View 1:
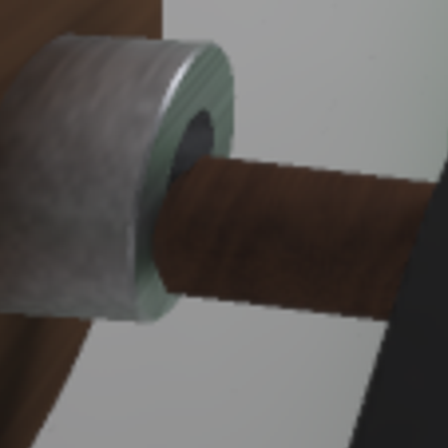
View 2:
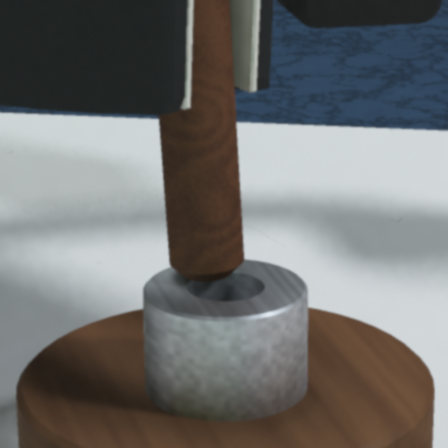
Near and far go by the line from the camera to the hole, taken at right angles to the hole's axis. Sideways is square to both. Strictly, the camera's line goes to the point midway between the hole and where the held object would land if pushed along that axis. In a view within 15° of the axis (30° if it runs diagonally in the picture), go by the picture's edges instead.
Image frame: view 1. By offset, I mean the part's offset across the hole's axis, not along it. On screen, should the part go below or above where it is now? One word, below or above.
above
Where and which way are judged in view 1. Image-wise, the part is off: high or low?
Low
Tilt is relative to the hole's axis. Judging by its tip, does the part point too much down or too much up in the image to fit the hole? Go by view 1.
up
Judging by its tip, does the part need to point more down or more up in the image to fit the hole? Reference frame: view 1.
down
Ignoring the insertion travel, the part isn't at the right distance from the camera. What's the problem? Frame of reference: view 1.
It's too close to the camera.
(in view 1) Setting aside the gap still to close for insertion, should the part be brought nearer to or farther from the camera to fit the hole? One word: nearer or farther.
farther
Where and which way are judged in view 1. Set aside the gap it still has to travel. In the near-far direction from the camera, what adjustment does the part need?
Move it farther from the camera.
